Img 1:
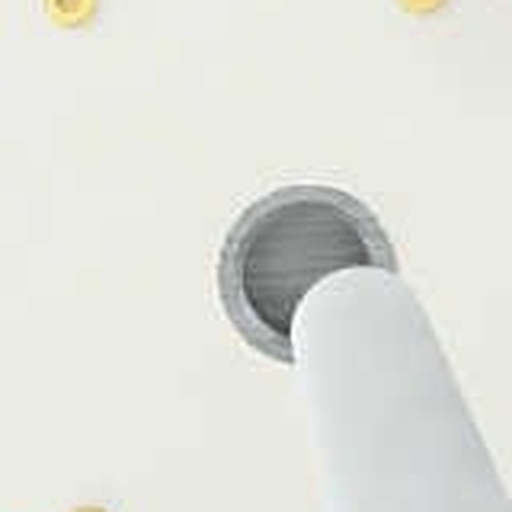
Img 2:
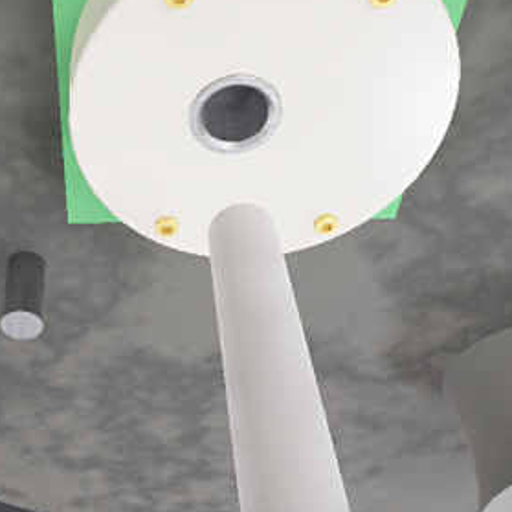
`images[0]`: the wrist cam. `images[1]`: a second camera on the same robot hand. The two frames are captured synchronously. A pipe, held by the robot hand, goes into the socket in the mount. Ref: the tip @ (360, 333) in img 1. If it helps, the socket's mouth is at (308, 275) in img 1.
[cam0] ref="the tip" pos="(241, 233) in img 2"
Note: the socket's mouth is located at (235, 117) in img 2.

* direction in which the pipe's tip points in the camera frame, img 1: [-0.05, -0.21, 0.98]
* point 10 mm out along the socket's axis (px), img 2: (240, 141)
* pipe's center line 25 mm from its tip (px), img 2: (253, 298)
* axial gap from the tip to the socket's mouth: 4.67 cm
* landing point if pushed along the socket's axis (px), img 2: (220, 108)
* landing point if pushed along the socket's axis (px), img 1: (341, 296)
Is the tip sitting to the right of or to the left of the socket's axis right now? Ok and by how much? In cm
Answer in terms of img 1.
0.43 cm right
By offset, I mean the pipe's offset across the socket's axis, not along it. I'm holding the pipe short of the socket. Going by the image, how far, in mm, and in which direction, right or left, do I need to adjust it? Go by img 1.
4.3 mm, left
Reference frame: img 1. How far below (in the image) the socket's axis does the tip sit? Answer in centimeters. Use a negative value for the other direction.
0.28
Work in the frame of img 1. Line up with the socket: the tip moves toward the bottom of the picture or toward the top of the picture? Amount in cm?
0.28 cm up
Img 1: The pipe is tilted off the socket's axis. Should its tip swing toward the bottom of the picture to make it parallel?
yes
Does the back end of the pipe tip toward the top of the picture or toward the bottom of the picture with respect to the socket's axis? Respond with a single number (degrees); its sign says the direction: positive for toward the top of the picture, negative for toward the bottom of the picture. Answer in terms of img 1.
-13
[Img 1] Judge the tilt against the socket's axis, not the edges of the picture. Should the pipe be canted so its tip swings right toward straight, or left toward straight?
Right
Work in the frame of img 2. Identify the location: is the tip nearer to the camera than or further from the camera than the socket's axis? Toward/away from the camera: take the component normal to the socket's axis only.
nearer
